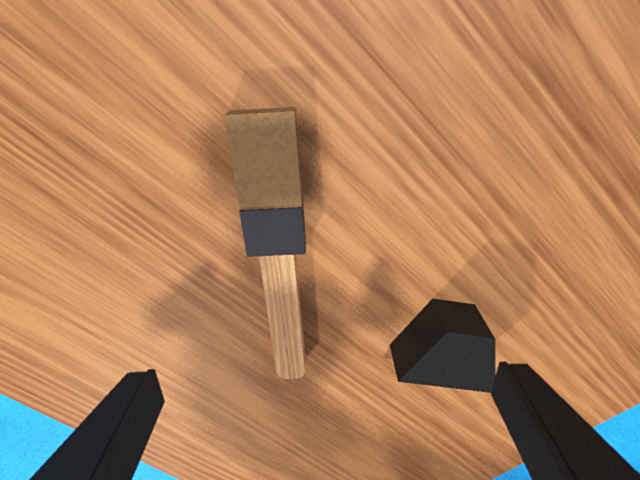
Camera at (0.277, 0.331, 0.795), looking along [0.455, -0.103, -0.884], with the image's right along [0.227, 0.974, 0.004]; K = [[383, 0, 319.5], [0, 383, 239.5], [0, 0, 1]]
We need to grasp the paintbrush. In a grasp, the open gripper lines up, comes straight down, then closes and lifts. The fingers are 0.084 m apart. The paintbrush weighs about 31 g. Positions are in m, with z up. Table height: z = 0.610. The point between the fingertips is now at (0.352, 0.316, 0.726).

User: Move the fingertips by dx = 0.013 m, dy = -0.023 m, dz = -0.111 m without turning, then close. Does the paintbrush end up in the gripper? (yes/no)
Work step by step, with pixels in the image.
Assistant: Open fingertips: (205, 240) and (364, 237)
Their height above the table: 0.006 m
Way in: clear.
The fingers overlap it by 0.007 m from their tips.
Width at the pads: 0.030 m
Once gripped, the pads press on it head-on.
Weight: about 31 g
Center of mass: (277, 251), 0.005 m horizontally from the middle of where it's gripped
The pads can hold that.
Answer: yes
